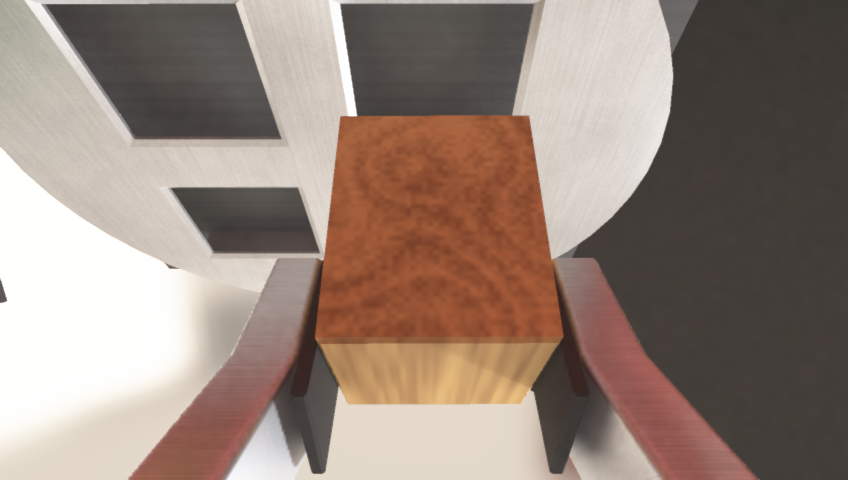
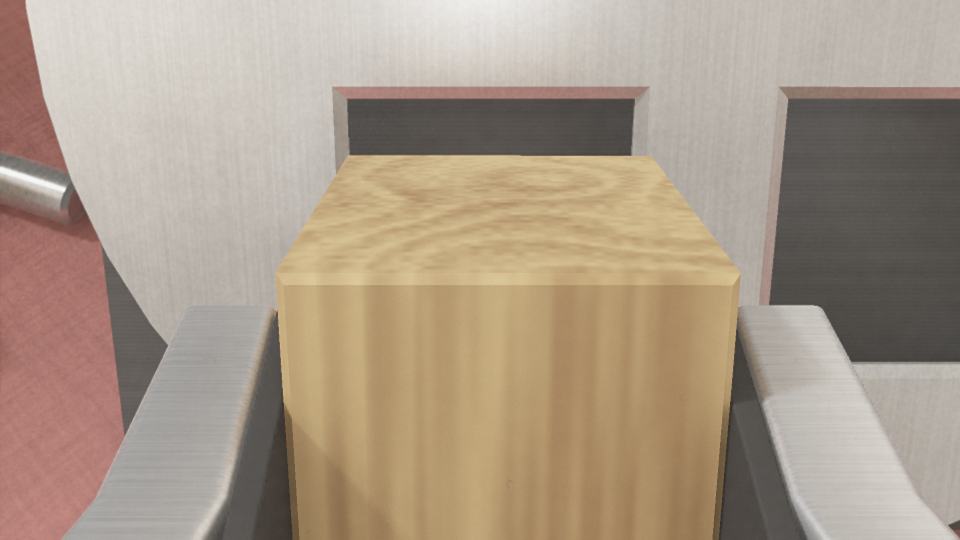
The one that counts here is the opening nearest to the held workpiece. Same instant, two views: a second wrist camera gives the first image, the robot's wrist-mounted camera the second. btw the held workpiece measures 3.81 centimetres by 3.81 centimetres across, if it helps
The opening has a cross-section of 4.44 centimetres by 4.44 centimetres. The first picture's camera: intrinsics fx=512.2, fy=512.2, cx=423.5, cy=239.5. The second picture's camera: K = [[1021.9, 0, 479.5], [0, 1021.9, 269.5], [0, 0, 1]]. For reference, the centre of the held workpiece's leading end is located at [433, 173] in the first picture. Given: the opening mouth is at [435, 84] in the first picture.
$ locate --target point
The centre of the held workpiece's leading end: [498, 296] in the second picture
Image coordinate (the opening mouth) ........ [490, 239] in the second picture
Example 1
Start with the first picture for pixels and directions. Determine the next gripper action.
It's lined up and straight, so slide it straight in.
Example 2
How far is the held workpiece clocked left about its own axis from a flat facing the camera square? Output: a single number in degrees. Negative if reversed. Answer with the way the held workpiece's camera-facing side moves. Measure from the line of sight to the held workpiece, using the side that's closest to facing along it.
-1
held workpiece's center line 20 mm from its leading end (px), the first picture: [434, 246]
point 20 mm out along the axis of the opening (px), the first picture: [436, 140]
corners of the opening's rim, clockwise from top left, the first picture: [338, 6], [535, 6], [507, 142], [359, 142]
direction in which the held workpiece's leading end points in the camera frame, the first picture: [0.00, -0.85, 0.53]
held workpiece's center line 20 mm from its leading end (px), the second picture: [500, 355]
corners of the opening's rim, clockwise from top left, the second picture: [345, 99], [636, 99], [623, 367], [356, 367]
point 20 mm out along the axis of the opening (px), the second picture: [491, 279]
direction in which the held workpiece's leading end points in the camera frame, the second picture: [0.00, -0.31, 0.95]
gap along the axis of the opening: 29 mm
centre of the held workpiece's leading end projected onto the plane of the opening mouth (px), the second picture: [495, 234]
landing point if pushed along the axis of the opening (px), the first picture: [432, 86]
